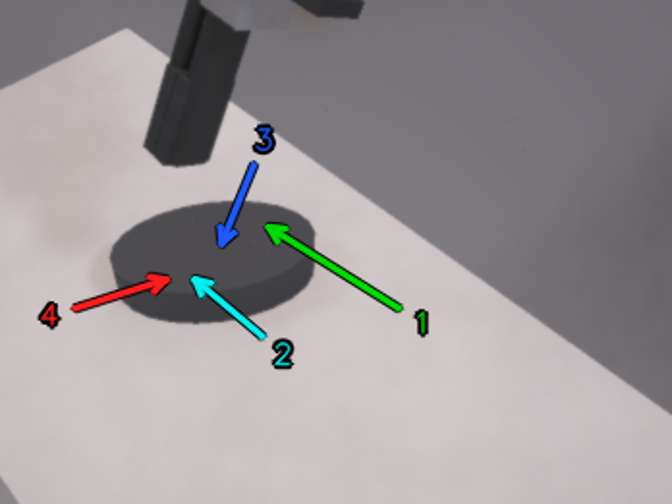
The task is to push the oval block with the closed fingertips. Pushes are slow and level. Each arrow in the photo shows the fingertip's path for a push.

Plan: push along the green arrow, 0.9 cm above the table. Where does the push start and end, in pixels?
From [399, 308] to [268, 227]

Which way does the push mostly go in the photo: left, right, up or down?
left

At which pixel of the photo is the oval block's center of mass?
[215, 260]

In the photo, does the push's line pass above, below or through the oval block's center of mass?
Above it

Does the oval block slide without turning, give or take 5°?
No.
